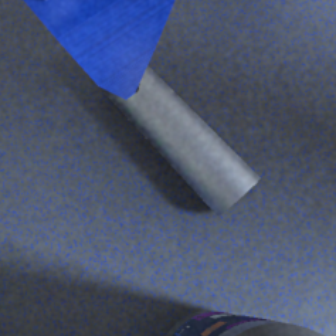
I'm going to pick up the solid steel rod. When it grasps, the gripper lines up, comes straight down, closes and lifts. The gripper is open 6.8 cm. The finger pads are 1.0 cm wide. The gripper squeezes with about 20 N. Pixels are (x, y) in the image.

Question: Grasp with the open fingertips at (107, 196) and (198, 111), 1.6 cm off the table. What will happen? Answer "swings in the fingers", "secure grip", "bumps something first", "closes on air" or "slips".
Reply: secure grip
